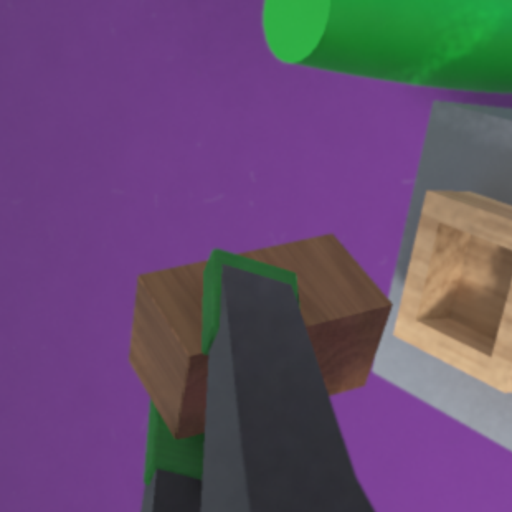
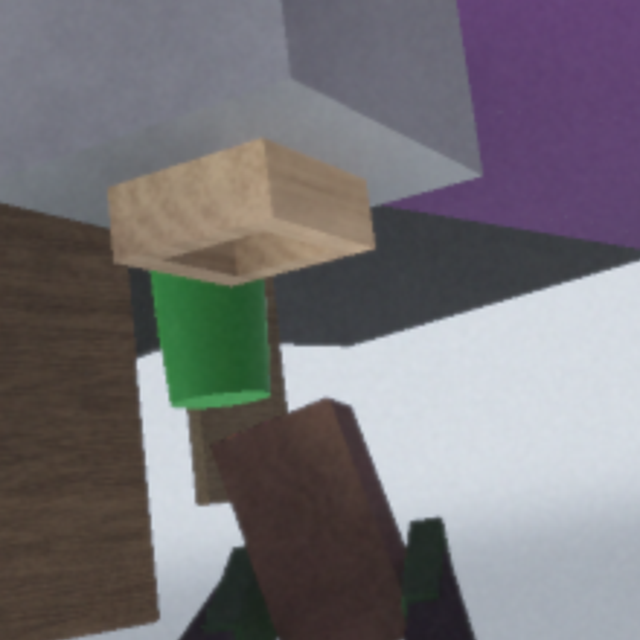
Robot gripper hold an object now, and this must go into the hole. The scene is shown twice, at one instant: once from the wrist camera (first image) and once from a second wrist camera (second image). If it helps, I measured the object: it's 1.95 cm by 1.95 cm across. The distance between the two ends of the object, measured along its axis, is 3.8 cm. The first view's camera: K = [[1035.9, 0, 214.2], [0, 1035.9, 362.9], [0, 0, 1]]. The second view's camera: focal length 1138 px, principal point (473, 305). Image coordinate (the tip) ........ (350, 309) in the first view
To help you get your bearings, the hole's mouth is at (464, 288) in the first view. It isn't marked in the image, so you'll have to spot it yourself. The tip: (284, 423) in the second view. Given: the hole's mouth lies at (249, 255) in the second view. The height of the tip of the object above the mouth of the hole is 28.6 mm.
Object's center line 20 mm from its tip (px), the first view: (251, 334)
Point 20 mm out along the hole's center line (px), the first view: (388, 291)
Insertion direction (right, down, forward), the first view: [0.82, -0.07, 0.57]
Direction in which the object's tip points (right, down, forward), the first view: [0.89, -0.23, 0.40]
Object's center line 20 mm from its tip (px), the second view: (327, 541)
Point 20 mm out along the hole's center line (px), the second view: (263, 373)
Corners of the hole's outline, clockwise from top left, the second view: (160, 260), (264, 230), (334, 250), (237, 276)
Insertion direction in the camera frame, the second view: [-0.14, -0.97, 0.18]
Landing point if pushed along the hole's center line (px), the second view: (264, 251)
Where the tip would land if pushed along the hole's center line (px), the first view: (461, 303)

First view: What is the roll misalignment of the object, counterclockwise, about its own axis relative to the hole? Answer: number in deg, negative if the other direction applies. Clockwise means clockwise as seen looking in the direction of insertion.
-20

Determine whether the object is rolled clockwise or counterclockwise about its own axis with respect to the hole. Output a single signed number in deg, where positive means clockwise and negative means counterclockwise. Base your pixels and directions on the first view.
+20

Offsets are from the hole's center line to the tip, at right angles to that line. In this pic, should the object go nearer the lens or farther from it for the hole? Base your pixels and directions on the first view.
Nearer

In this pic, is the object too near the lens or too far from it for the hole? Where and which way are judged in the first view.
Too far

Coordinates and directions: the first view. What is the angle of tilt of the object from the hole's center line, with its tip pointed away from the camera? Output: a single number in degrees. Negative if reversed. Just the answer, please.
-10

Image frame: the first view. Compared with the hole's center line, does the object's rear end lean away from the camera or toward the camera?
Away

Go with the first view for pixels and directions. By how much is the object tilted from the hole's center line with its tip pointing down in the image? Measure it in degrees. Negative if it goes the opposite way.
-9

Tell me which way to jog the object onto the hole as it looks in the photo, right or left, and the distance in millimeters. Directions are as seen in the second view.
Left, 2.4 millimeters

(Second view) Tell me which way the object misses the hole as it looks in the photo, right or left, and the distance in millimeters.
Right, 2.4 millimeters

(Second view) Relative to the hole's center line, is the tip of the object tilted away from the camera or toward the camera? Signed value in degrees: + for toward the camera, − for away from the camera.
-2

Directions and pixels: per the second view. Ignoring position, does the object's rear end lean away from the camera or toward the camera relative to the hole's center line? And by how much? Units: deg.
Toward, 2 deg
